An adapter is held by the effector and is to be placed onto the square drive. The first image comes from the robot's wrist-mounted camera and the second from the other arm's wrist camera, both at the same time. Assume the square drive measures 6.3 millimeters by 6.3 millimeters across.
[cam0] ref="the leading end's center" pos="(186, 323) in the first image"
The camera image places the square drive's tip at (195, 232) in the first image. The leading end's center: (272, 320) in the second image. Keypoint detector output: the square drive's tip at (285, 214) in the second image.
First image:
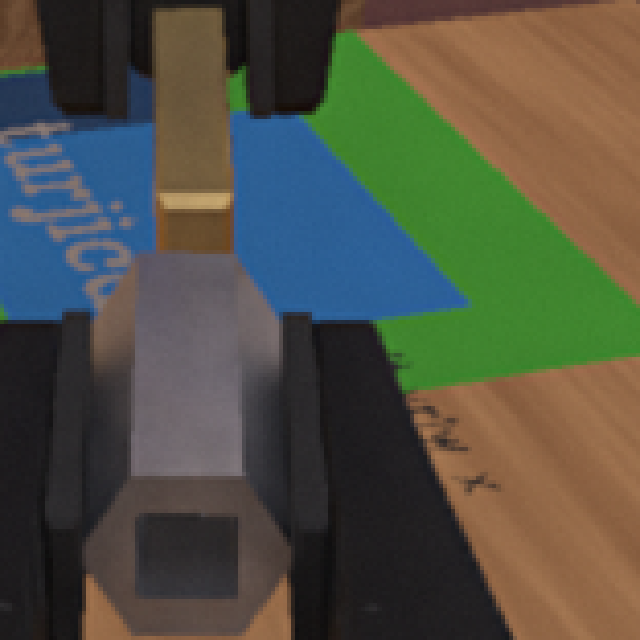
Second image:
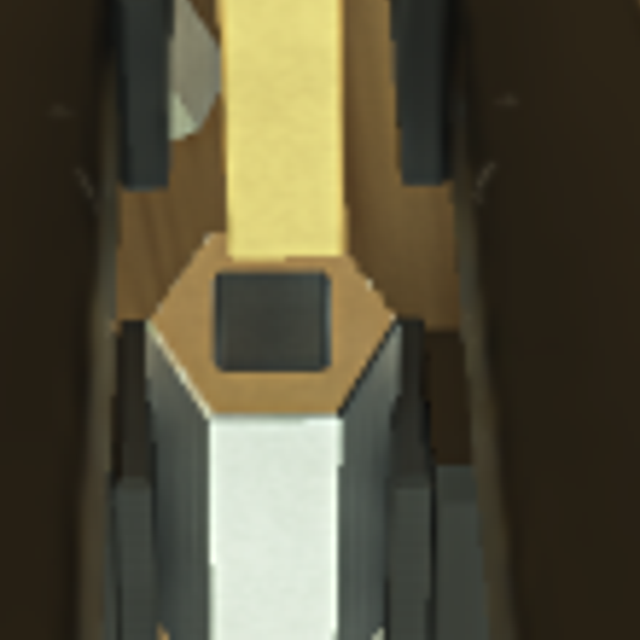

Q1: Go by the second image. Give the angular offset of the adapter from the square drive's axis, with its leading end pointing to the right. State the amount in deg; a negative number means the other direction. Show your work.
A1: Leading end at (272, 320)
20 mm back along its center line: (272, 537)
If it were straight, that would be at (277, 507)
The difference has a component of 6.3 px to the left
At about 16.6 px/mm, that's 6.3 / 16.6 = 0.4 mm
Its tail end leans asin(0.4 / 20) = 1° that way, so its leading end points to the right
Answer: 1
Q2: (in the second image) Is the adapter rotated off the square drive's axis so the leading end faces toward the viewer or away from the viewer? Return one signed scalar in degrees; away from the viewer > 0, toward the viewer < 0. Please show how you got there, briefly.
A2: Leading end at (272, 320)
20 mm back along its center line: (272, 537)
If it were straight, that would be at (277, 507)
The difference has a component of 30.2 px toward the viewer
At about 15.95 px/mm, that's 30.2 / 15.95 = 1.9 mm
Its tail end leans asin(1.9 / 20) = 5° that way, so its leading end points away from the viewer
Answer: 5
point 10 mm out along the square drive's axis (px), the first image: (198, 312)
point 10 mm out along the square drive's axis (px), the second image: (288, 317)
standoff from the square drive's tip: 10.9 mm
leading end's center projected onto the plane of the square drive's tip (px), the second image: (269, 208)
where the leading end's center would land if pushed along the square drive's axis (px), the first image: (183, 236)
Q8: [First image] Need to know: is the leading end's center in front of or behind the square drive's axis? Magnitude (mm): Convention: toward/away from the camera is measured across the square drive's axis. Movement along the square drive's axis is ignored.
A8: behind, 0.4 mm
